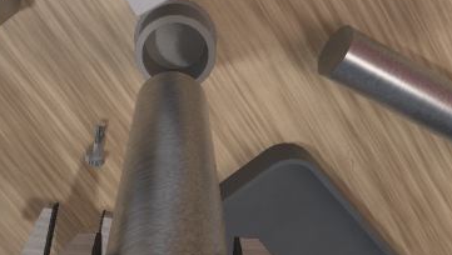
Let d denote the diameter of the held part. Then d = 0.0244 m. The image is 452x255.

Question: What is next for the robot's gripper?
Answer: Move the held part 5.9 mm to the near side. Then guide it straight in.
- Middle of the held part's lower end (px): (171, 105)
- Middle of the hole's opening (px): (175, 54)
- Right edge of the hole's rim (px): (208, 55)
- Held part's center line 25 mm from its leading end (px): (170, 138)
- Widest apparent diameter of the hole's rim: 67 px
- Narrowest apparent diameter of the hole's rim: 63 px
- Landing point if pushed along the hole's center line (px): (172, 68)
